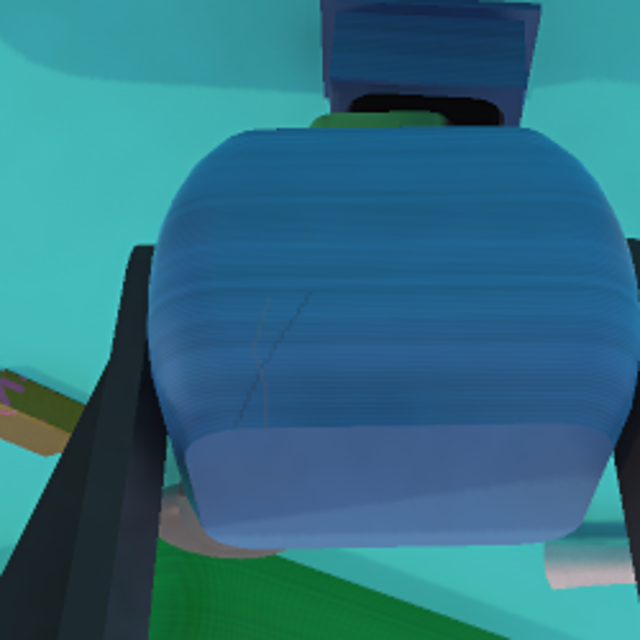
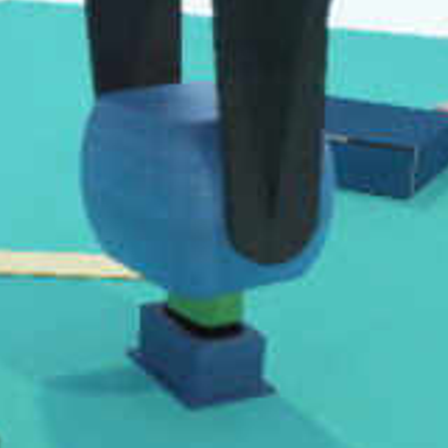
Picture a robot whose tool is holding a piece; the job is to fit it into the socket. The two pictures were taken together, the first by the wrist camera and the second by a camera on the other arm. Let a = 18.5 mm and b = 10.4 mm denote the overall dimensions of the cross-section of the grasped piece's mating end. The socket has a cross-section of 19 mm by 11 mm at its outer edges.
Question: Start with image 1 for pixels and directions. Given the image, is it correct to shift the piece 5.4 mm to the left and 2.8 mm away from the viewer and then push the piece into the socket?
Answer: No. That move goes the wrong way. Swing the piece's rear end 5° to the left and 3° away from the viewer, pivoting on its tip. Move the piece 5.4 mm to the right and 2.8 mm away from the viewer. Then guide it straight in.
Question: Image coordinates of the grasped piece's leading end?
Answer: (380, 138)
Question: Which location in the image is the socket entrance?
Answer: (424, 124)
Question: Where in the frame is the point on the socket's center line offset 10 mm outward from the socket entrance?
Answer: (422, 190)
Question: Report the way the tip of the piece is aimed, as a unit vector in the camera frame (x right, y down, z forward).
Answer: [-0.02, -0.72, 0.69]
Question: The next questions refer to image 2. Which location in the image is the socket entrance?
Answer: (201, 319)
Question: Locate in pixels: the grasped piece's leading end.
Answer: (204, 310)
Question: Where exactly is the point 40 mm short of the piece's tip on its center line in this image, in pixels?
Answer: (198, 116)
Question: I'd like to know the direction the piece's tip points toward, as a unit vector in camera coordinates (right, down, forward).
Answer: [0.06, 0.95, 0.30]
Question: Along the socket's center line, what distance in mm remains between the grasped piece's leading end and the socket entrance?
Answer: 4.6 mm
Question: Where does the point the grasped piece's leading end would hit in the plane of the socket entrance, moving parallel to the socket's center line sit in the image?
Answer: (203, 331)
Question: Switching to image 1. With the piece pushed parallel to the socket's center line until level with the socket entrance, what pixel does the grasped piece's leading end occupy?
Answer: (382, 108)
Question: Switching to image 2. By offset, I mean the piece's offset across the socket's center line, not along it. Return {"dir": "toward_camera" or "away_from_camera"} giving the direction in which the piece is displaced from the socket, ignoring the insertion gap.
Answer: {"dir": "toward_camera"}
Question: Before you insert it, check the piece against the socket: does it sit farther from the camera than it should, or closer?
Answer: Closer
